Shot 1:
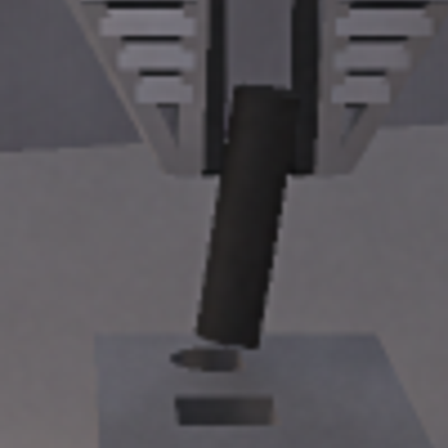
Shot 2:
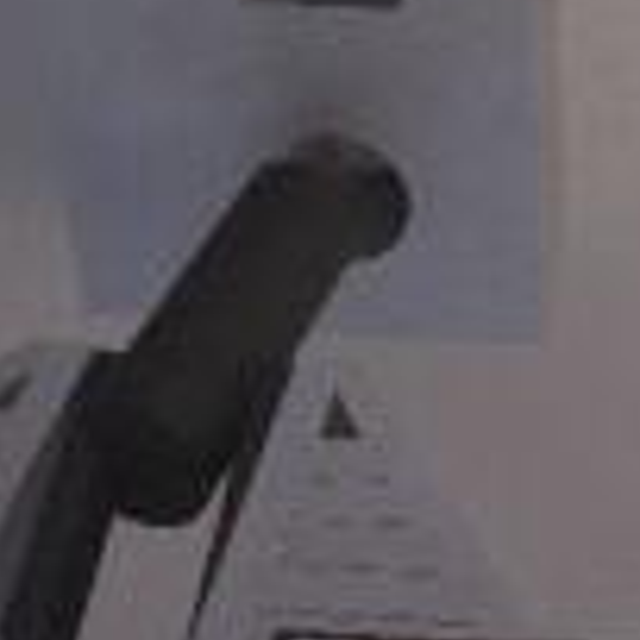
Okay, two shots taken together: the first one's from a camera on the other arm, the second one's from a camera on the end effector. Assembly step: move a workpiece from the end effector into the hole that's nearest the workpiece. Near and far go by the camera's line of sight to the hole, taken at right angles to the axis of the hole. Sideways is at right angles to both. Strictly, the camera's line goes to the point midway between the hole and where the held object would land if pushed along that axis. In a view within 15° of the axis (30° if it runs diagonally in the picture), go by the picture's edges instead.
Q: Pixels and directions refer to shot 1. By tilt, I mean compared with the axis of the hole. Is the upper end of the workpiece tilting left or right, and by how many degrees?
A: Right, 7 degrees
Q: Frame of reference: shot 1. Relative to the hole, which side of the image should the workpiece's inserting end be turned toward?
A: Right
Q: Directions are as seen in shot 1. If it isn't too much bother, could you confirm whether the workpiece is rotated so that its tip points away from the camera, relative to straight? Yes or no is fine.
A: No
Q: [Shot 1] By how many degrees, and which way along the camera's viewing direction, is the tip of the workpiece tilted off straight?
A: 2° toward the camera
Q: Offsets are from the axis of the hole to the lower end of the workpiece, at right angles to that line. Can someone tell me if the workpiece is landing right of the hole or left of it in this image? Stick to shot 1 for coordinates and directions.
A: It's landing right of it.
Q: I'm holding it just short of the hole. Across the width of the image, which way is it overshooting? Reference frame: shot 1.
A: To the right.
